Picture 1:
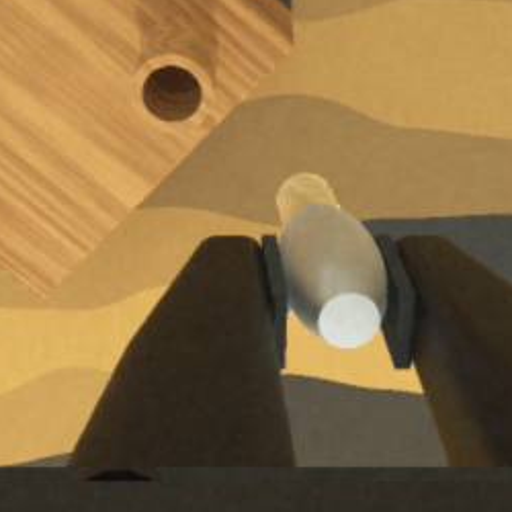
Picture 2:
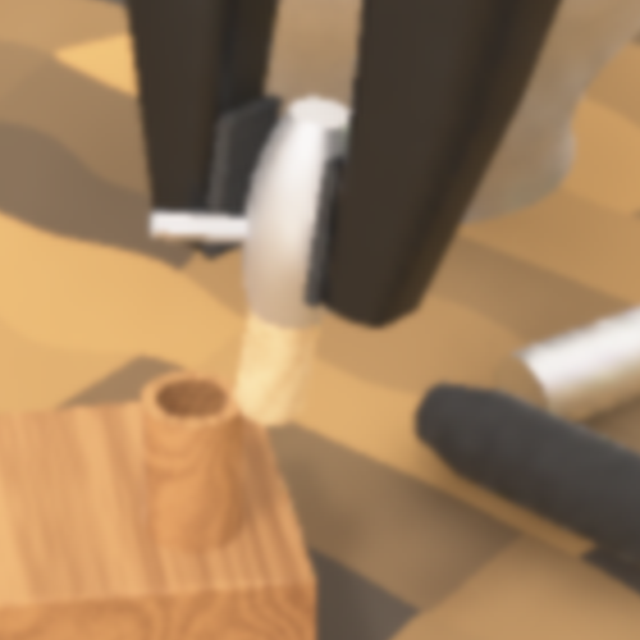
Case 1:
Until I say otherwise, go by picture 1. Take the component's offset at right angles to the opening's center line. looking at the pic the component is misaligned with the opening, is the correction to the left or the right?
to the left
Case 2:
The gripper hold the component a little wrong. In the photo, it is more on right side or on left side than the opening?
Right side
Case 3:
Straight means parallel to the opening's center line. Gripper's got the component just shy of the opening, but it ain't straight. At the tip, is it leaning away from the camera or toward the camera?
Away
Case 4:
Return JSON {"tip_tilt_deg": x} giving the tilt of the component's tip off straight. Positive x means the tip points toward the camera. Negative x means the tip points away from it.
{"tip_tilt_deg": -6.5}
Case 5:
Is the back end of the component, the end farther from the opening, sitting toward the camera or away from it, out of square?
Toward the camera
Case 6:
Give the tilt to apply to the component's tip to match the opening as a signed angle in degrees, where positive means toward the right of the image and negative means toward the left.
+4.9°
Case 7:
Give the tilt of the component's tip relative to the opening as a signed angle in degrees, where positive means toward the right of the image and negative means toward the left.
-4.9°
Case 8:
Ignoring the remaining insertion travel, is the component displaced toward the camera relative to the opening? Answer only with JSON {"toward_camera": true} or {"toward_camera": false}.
{"toward_camera": false}
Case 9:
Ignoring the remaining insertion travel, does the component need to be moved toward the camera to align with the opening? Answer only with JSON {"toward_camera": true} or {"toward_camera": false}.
{"toward_camera": true}
